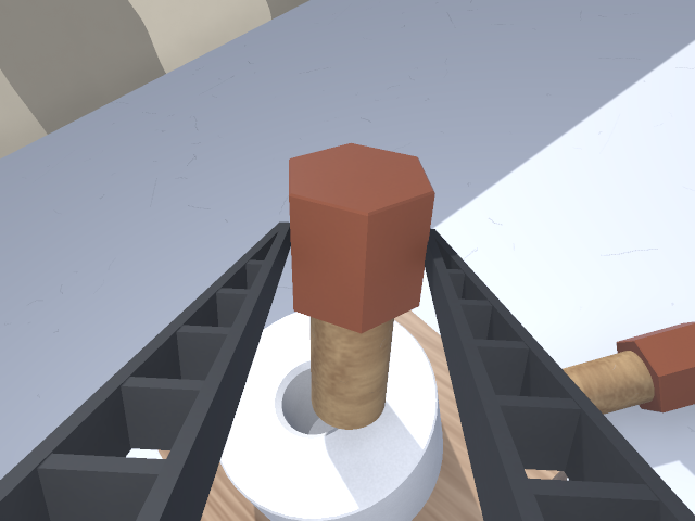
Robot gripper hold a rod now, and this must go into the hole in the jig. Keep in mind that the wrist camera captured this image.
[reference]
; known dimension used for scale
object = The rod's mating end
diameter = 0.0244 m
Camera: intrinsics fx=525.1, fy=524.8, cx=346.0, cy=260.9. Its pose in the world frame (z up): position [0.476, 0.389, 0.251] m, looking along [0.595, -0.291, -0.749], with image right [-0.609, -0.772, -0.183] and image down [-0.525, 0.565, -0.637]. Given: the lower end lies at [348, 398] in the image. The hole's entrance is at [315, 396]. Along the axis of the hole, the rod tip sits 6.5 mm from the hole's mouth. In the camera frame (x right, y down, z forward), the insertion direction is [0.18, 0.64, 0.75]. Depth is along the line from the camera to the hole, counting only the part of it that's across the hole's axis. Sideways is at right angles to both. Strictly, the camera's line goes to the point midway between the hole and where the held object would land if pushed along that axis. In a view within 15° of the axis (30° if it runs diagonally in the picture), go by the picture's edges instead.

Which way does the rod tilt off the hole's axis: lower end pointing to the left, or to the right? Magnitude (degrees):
17 degrees left

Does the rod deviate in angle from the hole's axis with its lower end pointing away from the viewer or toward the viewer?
Toward

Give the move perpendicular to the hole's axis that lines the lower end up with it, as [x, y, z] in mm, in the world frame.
[11.8, 7.0, 0.0]

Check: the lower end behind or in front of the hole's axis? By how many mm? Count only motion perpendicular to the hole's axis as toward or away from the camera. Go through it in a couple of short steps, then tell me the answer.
Lower end at [348, 398], hole at [315, 396]
Gap along the axis ≈ 6.5 mm
Pushed straight in, it lands at [351, 407]
Its miss has a component of 25.5 px toward the viewer
Scale that way ≈ 2.64 px/mm
Offset = 25.5 / 2.64 = 9.7 mm
So: 9.7 mm in front

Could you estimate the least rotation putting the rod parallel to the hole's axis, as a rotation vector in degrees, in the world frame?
[-18, -4, 0]

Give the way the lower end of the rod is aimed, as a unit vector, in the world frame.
[-0.07, 0.31, -0.95]
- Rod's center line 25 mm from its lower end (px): [350, 343]
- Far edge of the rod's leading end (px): [334, 373]
